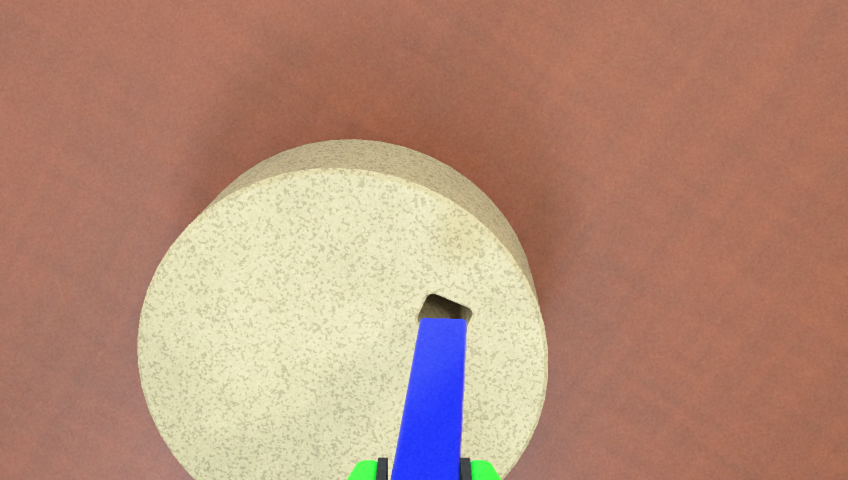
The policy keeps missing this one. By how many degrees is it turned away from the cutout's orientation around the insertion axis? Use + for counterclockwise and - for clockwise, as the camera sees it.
24°
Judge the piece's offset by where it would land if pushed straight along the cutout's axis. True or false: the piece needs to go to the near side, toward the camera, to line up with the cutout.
False
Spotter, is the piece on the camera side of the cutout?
Yes
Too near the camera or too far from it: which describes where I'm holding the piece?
Too near the camera.
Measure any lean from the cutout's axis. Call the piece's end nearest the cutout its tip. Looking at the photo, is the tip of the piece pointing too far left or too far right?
It's pointing too far right.
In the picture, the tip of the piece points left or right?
right
